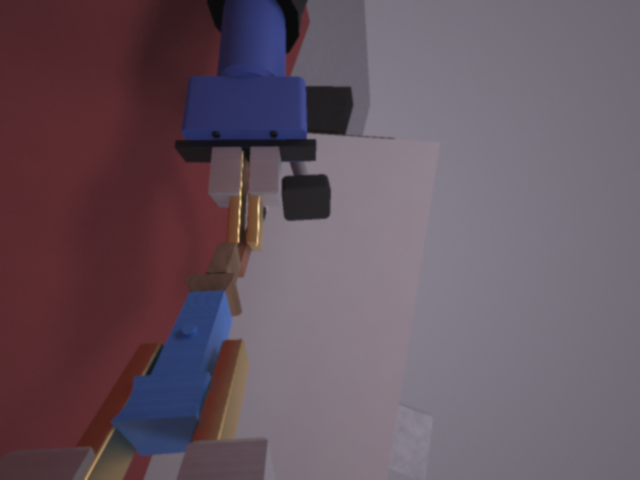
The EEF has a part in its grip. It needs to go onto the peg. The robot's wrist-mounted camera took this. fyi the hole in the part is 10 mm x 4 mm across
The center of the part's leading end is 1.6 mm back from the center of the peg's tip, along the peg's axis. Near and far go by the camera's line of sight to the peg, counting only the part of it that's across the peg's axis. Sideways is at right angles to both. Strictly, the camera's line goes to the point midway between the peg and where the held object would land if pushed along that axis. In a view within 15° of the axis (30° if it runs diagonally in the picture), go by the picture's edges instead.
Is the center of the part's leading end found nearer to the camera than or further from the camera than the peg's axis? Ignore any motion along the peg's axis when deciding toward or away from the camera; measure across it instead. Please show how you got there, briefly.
Leading end at (230, 254), peg at (238, 270)
Gap along the axis ≈ 1.6 mm
Pushed straight on, it lands at (230, 252)
Its miss has a component of 14.5 px nearer to the camera
Scale that way ≈ 1.59 px/mm
Offset = 14.5 / 1.59 = 9.1 mm
Final answer: nearer
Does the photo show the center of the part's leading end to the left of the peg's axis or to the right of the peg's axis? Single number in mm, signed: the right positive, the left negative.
-6.4
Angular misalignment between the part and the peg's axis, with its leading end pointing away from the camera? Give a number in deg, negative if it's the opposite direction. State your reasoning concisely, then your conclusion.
If it were straight, the part would be seen about 37° from end-on
It's seen about 39° from end-on
Its back end leans 39 - 37 = 2° further from the camera, so its leading end points nearer to the camera
Final answer: -2
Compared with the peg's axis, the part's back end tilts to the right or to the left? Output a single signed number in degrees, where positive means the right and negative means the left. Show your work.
Leading end at (230, 254)
50 mm back along its center line: (198, 344)
If it were straight, that would be at (195, 341)
The difference has a component of 4.0 px to the right
At about 3.2 px/mm, that's 4.0 / 3.2 = 1.2 mm
Its back end leans asin(1.2 / 50) = 1° that way, so its leading end points to the left
Final answer: 1
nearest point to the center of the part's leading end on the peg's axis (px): (238, 272)
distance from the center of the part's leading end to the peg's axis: 11.1 mm
